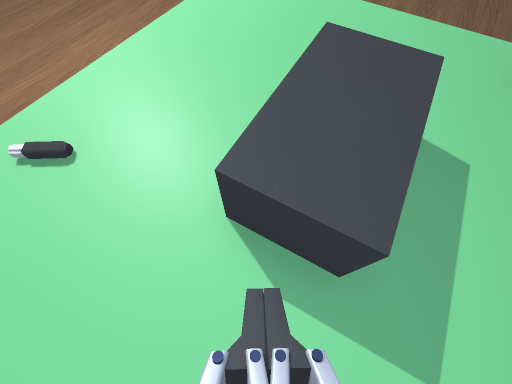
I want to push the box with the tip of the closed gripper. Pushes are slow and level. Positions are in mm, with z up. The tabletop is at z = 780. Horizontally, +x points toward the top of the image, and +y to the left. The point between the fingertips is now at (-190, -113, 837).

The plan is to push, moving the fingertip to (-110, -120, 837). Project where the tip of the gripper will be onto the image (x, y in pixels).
(271, 182)

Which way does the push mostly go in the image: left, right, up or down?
up

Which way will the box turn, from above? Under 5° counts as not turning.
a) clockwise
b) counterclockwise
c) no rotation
a
